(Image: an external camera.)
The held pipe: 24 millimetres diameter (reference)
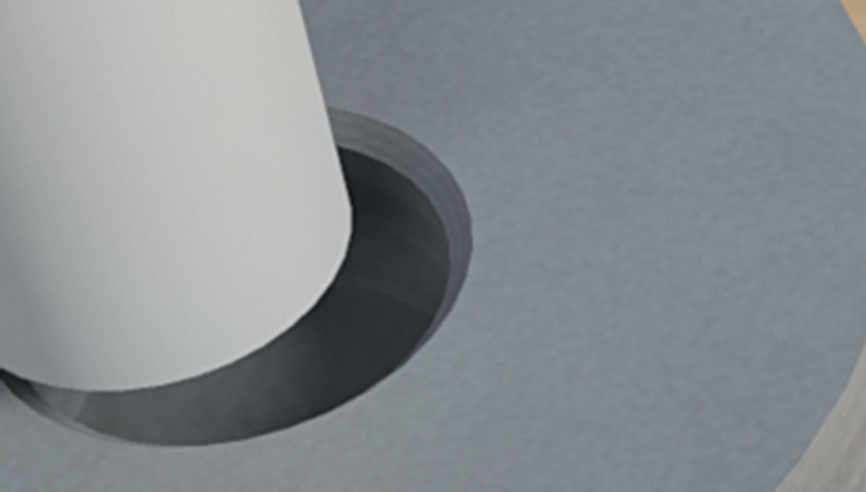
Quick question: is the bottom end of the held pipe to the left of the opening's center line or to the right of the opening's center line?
left
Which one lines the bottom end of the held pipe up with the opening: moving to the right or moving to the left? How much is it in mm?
right, 3.9 mm
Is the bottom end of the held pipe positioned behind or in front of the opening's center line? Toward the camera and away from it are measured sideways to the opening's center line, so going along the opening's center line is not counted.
behind
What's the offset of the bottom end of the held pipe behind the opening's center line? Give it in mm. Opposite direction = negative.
1.4
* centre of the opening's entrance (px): (225, 266)
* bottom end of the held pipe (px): (149, 245)
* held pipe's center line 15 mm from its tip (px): (87, 49)
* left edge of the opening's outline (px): (7, 329)
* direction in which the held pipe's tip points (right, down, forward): [0.08, 0.69, 0.72]
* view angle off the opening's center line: 49 degrees
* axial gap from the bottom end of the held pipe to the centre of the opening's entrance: 2.0 mm
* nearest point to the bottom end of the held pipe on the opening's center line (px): (218, 242)
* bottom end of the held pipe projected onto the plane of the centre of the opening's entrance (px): (156, 270)
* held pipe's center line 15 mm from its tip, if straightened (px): (86, 50)
